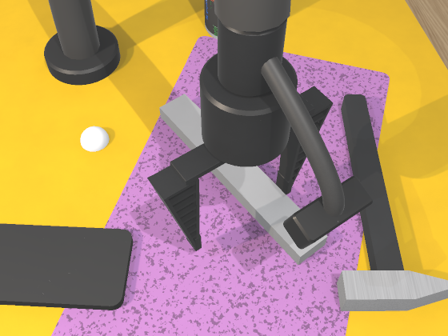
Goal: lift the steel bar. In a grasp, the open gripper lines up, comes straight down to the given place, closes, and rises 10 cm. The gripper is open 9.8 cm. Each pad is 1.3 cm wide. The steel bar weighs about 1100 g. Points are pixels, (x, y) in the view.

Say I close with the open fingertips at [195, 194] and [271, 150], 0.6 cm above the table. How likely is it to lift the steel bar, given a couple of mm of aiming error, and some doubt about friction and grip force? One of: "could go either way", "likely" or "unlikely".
likely
